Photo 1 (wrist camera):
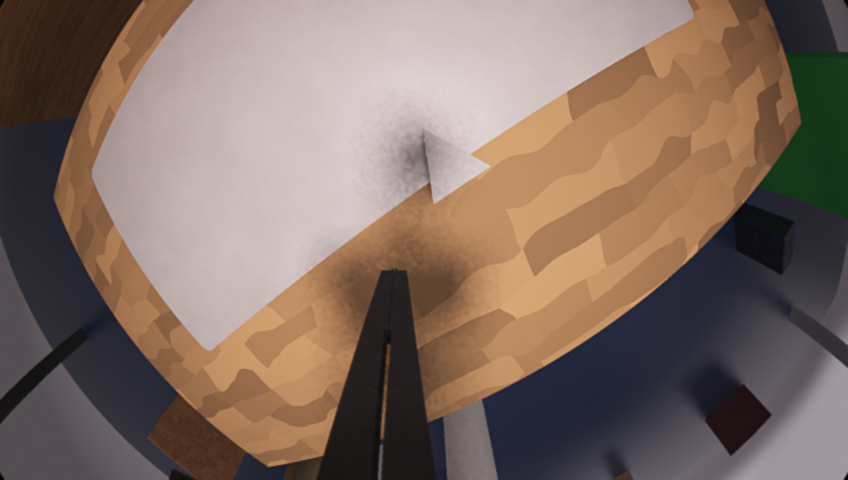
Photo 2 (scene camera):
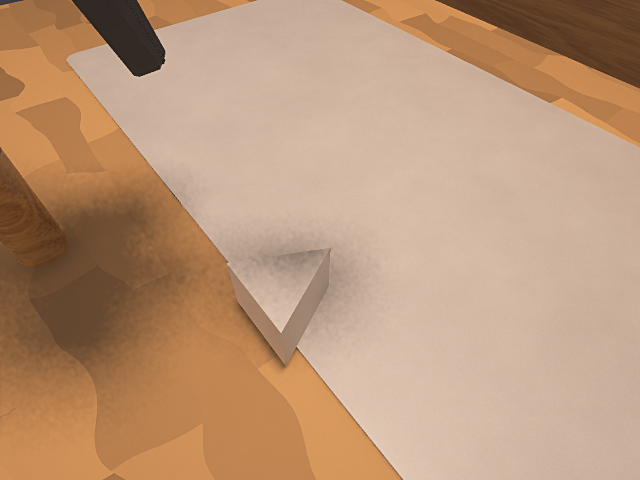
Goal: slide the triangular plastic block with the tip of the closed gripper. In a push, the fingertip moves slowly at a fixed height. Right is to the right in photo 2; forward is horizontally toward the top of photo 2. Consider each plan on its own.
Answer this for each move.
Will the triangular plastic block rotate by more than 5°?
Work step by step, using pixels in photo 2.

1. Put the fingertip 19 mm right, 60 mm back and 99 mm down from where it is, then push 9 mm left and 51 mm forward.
Center of mass: (282, 298)
Path: (241, 393) to (235, 281)
Looking along the push, its line passes 20 mm left of the center of mass.
Pushing on the left turns it clockwise.
Answer: Yes.

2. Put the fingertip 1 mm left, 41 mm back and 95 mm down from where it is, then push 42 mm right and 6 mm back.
Center of mass: (282, 298)
Path: (197, 340) to (298, 354)
Looking along the push, its line passes 22 mm right of the center of mass.
Pushing on the right turns it counterclockwise.
Answer: Yes.

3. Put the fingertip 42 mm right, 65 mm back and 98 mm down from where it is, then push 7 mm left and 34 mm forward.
Center of mass: (282, 298)
Path: (299, 403) to (286, 321)
Looking along the push, its line passes 1 mm right of the center of mass.
The fingertip meets that side 40° from head-on, so it slides along it, and the force ends up left of the center of mass.
That turns it clockwise.
Answer: Yes.

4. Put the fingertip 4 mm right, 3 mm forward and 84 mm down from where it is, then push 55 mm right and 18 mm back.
Center of mass: (282, 298)
Path: (219, 241) to (341, 274)
Looking along the push, its line passes 15 mm left of the center of mass.
Pushing on the left turns it clockwise.
Answer: Yes.

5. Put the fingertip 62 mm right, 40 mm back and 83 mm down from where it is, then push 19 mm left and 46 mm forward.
Center of mass: (282, 298)
Path: (352, 325) to (305, 233)
Looking along the push, its line passes 20 mm right of the center of mass.
Pushing on the right turns it counterclockwise.
Answer: Yes.
